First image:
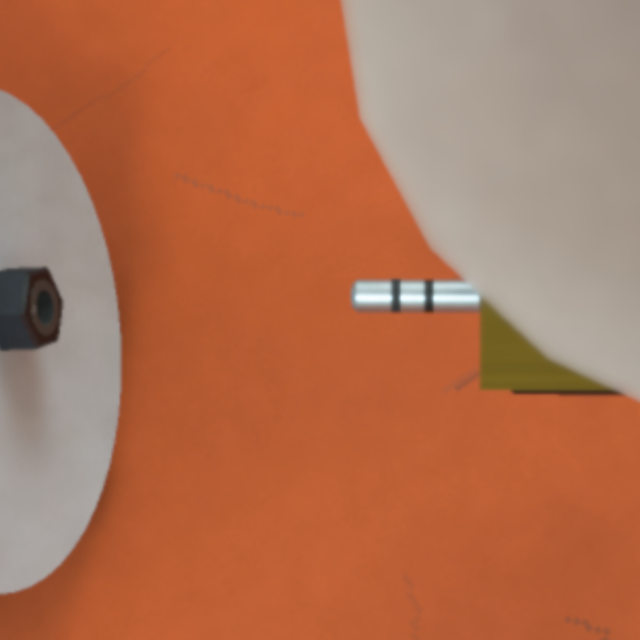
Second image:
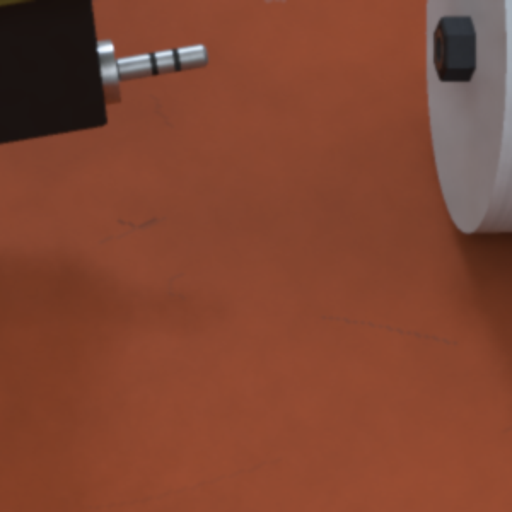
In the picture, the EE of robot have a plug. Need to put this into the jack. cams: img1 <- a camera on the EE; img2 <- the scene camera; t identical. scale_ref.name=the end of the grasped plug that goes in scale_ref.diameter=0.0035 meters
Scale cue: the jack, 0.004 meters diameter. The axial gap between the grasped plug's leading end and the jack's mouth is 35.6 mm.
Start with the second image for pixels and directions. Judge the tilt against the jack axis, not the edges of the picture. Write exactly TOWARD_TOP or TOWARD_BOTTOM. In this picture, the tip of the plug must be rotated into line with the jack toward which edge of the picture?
TOWARD_BOTTOM
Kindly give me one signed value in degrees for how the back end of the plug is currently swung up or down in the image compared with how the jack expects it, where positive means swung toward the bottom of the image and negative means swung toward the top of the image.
+8°
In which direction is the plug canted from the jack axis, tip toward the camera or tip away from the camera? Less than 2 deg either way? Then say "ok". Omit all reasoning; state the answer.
toward
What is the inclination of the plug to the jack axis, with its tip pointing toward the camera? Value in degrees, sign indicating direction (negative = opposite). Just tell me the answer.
4
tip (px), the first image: [352, 295]
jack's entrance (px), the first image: [44, 307]
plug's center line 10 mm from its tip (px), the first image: [446, 296]
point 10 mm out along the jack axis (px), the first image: [128, 304]
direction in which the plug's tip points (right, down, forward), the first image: [-1.00, -0.01, 0.03]
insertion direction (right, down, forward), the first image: [-0.98, 0.02, 0.19]
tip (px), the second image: [206, 55]
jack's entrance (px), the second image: [439, 49]
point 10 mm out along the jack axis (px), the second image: [373, 51]
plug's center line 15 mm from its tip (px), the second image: [108, 71]
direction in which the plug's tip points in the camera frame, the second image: [0.99, -0.17, -0.02]
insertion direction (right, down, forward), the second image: [1.00, -0.03, 0.07]
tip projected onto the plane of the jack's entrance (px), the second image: [439, 49]
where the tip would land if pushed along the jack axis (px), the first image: [44, 307]
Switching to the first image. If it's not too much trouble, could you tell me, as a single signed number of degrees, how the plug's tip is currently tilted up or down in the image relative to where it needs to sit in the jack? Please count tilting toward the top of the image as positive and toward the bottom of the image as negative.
+2°
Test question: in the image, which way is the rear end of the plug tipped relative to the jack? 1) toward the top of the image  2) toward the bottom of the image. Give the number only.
2
